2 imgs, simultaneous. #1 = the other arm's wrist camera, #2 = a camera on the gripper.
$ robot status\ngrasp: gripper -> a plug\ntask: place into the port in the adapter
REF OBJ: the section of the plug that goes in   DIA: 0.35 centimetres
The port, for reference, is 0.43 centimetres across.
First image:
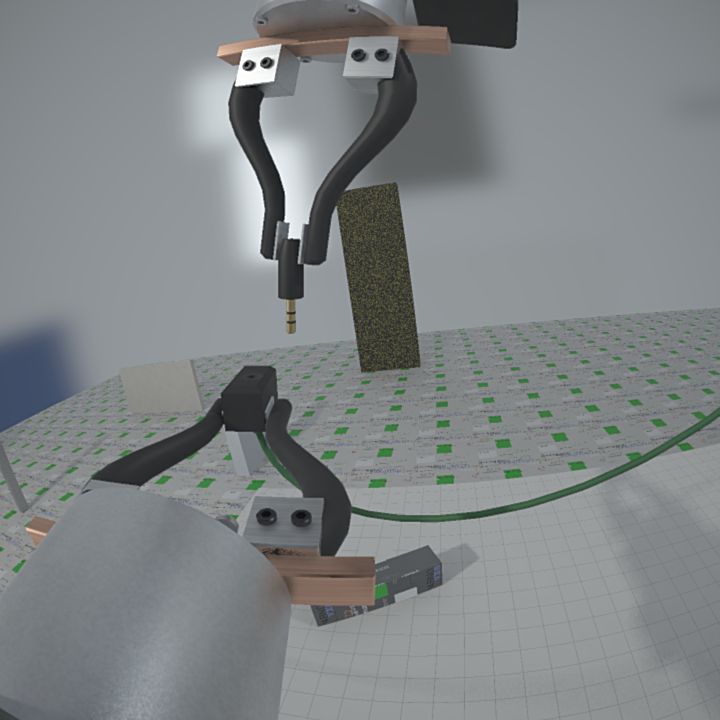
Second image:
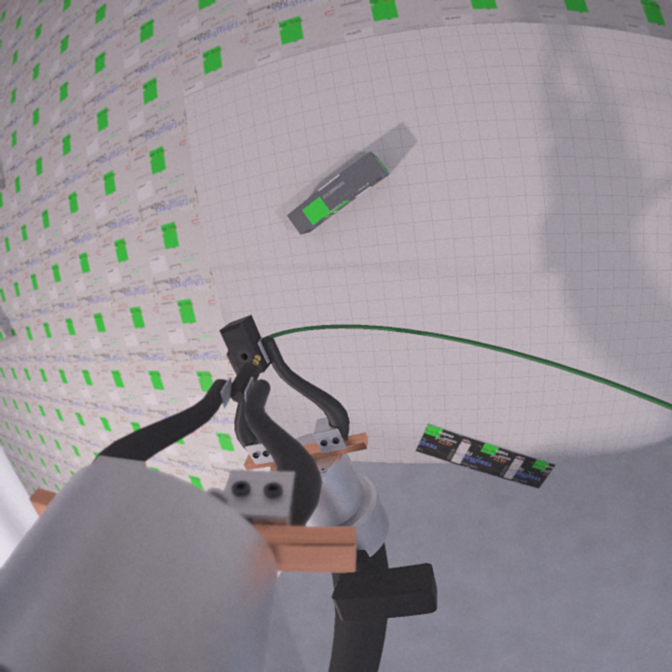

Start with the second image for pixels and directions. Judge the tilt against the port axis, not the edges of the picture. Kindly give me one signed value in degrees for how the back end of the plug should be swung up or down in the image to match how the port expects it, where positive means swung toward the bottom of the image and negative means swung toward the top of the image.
-5°

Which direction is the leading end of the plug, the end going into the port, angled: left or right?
left

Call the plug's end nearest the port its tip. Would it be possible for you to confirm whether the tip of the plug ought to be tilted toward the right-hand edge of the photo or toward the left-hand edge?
It ought to be tilted toward the right-hand edge.

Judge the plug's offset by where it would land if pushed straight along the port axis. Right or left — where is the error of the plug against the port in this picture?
Right

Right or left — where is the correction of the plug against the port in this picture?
Left

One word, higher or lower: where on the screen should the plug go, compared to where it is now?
lower

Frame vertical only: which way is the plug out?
Toward the top
